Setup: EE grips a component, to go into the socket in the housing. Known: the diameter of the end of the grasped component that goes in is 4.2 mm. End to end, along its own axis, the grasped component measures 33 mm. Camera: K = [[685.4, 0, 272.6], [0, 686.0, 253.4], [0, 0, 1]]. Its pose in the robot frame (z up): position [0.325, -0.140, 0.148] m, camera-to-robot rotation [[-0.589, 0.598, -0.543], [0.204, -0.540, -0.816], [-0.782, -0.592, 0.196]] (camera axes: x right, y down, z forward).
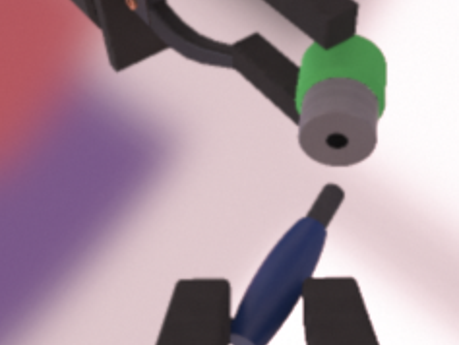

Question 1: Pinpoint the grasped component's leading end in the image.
[334, 191]
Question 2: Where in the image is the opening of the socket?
[337, 141]
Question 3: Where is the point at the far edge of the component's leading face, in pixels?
[333, 199]
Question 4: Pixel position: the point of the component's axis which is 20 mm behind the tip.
[282, 278]
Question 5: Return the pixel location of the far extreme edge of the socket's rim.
[336, 149]
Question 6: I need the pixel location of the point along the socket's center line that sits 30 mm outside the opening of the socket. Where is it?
[326, 259]
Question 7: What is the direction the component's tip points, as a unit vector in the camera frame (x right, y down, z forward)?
[0.45, -0.73, 0.51]
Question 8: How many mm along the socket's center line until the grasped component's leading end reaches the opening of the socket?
24 mm
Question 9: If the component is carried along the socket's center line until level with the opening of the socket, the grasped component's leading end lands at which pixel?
[343, 95]
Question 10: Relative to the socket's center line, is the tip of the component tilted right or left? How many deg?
20.1 degrees right
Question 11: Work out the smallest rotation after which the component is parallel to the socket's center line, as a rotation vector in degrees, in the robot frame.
[2, 20, 4]
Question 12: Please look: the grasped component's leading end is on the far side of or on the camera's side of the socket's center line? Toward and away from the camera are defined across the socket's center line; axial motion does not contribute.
camera's side
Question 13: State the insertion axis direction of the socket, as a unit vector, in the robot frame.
[-0.87, 0.00, 0.50]
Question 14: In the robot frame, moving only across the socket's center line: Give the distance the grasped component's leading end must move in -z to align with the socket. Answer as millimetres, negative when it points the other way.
2
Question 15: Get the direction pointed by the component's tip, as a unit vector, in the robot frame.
[-0.98, 0.07, 0.18]
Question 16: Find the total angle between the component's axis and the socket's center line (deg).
20.1
